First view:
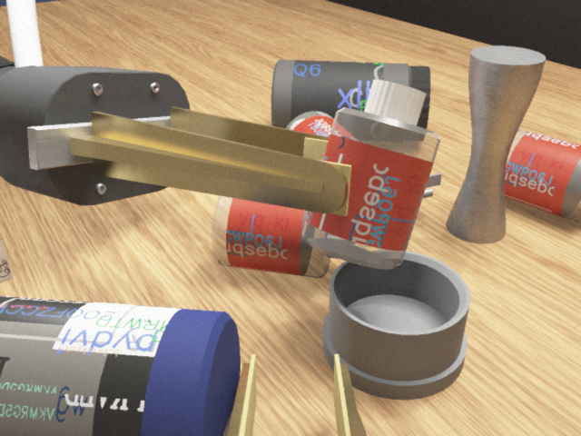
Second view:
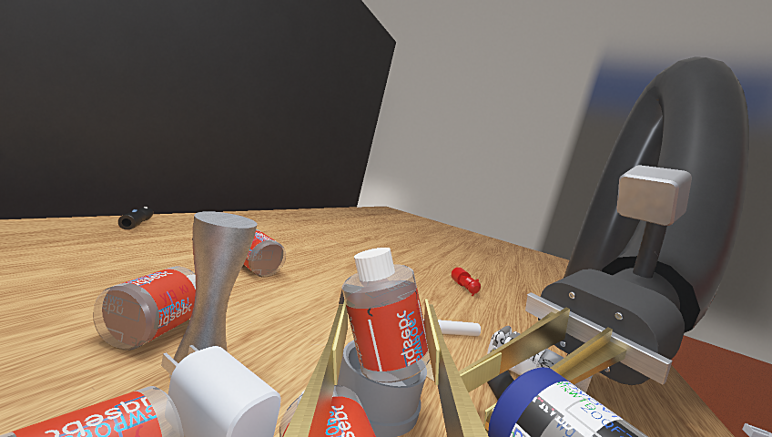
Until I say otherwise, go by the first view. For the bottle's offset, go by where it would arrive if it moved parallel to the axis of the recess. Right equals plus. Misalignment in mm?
-18.8 mm
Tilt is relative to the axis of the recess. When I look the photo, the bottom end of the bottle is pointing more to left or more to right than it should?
left
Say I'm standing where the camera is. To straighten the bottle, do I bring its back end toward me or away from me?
Toward
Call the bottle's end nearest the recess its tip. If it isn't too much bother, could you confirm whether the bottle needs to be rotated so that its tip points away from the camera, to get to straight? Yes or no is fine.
Yes
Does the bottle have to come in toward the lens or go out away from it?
in
